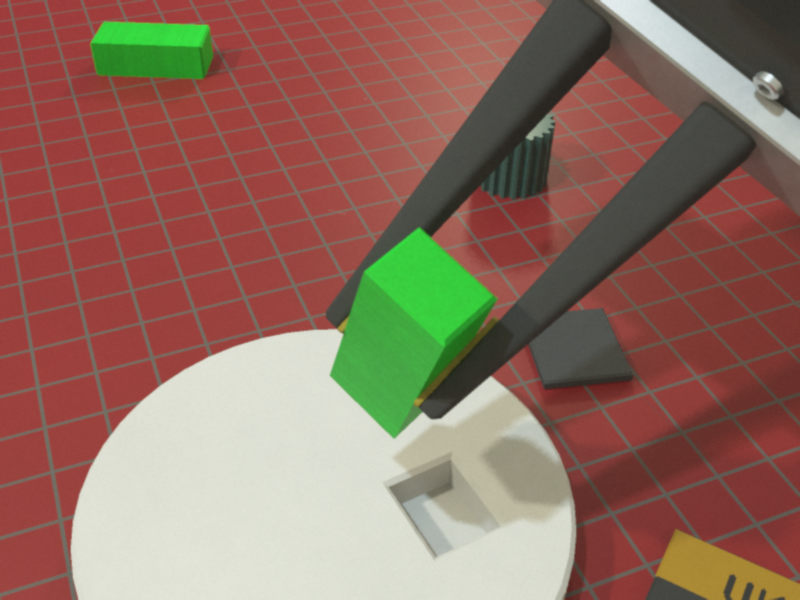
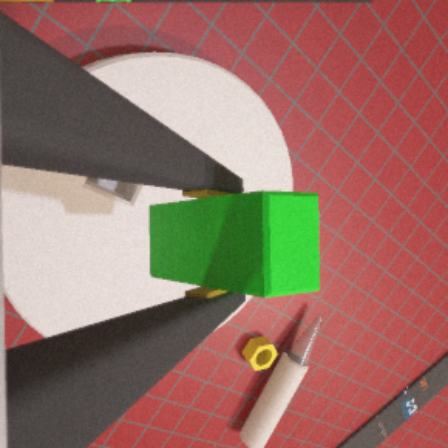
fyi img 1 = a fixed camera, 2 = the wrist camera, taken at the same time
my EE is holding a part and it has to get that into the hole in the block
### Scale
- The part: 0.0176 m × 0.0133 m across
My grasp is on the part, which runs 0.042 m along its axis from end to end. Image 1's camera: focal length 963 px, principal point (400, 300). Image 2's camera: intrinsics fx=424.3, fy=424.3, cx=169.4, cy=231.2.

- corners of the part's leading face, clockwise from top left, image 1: (334, 377), (375, 342), (433, 397), (393, 435)
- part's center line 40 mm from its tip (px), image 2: (289, 242)
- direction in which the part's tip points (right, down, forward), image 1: [-0.20, 0.48, 0.86]
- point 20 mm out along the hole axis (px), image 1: (448, 442)
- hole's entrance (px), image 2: (123, 163)
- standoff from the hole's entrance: 30.9 mm

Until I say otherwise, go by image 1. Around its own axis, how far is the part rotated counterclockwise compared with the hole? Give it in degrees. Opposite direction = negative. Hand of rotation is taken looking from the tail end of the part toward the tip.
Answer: 20
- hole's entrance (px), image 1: (443, 503)
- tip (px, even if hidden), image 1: (384, 387)
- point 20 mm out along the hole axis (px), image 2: (144, 180)

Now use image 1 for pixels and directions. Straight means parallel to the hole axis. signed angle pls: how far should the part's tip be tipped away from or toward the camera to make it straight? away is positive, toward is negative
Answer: -19°

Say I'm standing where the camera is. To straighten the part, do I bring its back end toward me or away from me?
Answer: Away

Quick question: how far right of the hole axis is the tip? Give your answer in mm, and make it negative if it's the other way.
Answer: -13.2
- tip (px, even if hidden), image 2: (171, 240)

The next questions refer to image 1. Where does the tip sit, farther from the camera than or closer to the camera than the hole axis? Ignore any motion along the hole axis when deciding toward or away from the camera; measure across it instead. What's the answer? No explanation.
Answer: farther

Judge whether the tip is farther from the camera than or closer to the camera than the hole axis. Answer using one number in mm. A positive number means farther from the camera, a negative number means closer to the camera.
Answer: 3.9
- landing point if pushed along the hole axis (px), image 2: (134, 204)
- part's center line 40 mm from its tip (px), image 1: (430, 287)
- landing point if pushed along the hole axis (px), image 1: (383, 485)
